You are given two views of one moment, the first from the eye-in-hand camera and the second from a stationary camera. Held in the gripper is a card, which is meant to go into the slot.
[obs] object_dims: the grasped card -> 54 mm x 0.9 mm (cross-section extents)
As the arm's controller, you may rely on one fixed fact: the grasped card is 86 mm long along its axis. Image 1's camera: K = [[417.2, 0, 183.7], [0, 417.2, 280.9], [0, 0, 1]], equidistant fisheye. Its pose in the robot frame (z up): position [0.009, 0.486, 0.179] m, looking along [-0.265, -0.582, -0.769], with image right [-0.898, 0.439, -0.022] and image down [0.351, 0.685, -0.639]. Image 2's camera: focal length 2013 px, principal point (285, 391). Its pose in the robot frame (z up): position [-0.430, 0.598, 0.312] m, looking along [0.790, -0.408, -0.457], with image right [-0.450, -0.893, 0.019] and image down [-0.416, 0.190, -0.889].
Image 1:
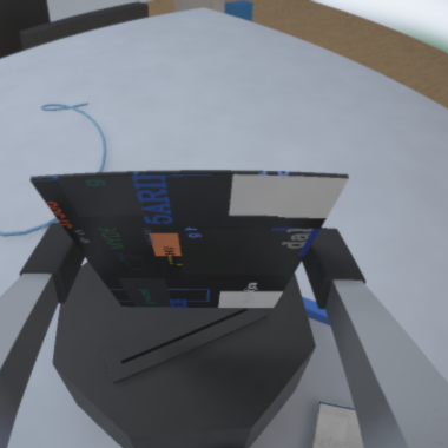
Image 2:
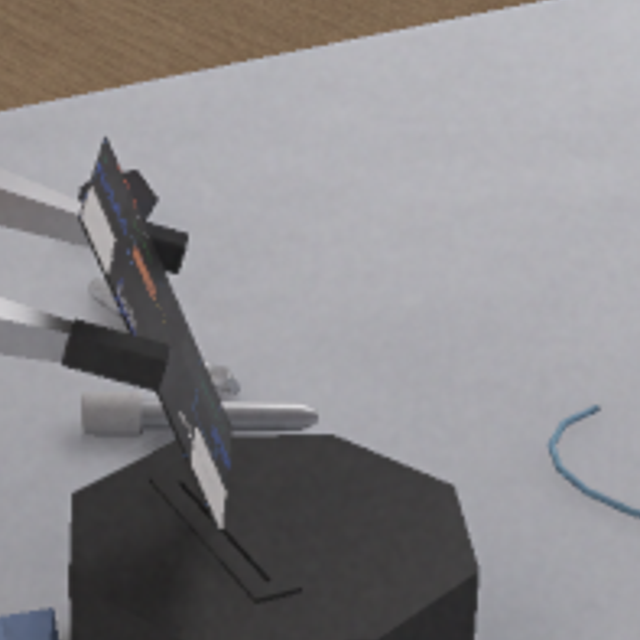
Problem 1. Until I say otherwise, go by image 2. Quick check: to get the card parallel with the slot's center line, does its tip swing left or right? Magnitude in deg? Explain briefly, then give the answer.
Tip at (225, 478)
50 mm back along its center line: (150, 306)
If it were straight, that would be at (227, 296)
The difference has a component of 76.4 px left
At about 4.14 px/mm, that's 76.4 / 4.14 = 18.5 mm
Its back end leans asin(18.5 / 50) = 22° that way, so its tip points right
Answer: 22 degrees left
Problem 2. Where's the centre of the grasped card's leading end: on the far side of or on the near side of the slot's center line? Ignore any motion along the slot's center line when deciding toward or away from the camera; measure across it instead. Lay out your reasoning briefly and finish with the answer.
Image 2: tip at (225, 478), slot at (222, 529)
Image 1: tip at (197, 306), slot at (186, 335)
Let g be the gap along the axis, d the offset away from image 2's camera, and s the offset to the right in image 2
s ≈ 0.8 mm
In image 2 it looks 12.9 mm out along the axis: 0.86 g + 0.52 d = 12.9
In image 1 it looks 4.1 mm across the axis (right is positive): -1.0 d + 0.01 s = 4.1
Solving: g = 17.5 mm, d = -4.1 mm
Answer: near side
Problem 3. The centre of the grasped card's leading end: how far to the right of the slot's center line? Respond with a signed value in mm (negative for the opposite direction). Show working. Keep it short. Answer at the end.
Tip at (225, 478), slot at (222, 529)
Gap along the axis ≈ 17.5 mm
Pushed straight in, it lands at (225, 537)
Its miss has a component of 3.1 px right
Scale that way ≈ 3.89 px/mm
Offset = 3.1 / 3.89 = 0.8 mm
Answer: 0.8
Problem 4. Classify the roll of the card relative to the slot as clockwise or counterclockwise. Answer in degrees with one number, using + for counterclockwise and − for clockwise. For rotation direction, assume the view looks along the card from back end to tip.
-28
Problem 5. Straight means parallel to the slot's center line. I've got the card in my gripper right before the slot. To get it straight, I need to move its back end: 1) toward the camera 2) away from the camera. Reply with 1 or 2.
1
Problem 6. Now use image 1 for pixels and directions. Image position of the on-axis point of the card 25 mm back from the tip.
(195, 285)
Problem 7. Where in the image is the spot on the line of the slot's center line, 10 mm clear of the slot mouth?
(186, 320)
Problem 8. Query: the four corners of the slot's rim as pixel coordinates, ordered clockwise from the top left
(122, 360), (244, 308), (246, 311), (124, 363)
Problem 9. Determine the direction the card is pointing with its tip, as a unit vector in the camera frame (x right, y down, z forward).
[0.05, 0.31, 0.95]
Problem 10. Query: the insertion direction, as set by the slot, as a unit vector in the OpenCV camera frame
[0.02, 0.64, 0.77]
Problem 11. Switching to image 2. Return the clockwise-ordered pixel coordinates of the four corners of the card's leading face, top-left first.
(229, 431), (232, 430), (222, 528), (218, 530)
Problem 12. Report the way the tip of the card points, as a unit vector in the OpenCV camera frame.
[0.35, 0.84, 0.41]
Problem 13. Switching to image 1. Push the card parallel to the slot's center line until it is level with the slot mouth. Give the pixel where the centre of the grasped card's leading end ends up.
(197, 333)
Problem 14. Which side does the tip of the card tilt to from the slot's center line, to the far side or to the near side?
far side
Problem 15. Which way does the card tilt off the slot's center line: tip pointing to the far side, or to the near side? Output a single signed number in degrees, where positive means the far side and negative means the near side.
22
